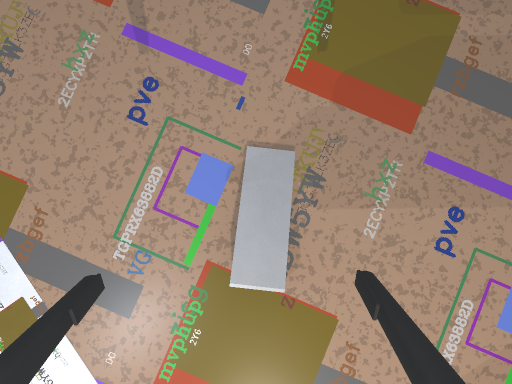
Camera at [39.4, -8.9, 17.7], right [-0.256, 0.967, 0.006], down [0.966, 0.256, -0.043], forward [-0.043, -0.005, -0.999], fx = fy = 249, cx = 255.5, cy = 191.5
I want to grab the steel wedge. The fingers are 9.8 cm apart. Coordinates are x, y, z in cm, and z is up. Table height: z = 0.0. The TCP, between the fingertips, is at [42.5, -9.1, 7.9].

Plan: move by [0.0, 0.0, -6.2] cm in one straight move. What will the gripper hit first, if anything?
Nothing

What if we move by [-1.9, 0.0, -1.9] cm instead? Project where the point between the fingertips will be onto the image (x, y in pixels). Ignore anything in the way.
[244, 226]

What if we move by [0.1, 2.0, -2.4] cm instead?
[273, 275]

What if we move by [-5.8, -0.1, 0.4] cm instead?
[266, 132]

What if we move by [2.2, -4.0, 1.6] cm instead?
[87, 330]
